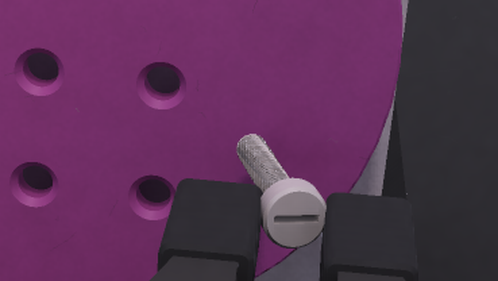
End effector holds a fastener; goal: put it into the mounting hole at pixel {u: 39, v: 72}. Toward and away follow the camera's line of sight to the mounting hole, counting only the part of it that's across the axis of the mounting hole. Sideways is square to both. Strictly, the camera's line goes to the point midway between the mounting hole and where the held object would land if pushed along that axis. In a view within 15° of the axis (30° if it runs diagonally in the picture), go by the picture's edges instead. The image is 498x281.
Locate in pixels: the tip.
[250, 147]
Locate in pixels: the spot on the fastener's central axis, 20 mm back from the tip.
[289, 208]
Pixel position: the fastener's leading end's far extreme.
[245, 162]
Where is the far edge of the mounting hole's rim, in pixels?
[33, 87]
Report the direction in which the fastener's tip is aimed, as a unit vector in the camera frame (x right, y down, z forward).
[-0.26, -0.32, 0.91]
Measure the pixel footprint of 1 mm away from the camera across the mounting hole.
7.3
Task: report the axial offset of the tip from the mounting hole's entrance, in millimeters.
3.3 mm
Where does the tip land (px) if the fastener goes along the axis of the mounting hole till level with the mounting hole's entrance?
[252, 138]
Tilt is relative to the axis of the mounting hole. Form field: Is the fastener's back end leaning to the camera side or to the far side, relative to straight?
The back end leans 7° to the camera side.
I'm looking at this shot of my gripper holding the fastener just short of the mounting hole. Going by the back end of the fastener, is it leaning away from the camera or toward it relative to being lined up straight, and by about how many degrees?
Toward the camera, 7°
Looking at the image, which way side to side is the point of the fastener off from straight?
Left
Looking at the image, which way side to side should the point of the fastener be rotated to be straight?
Right
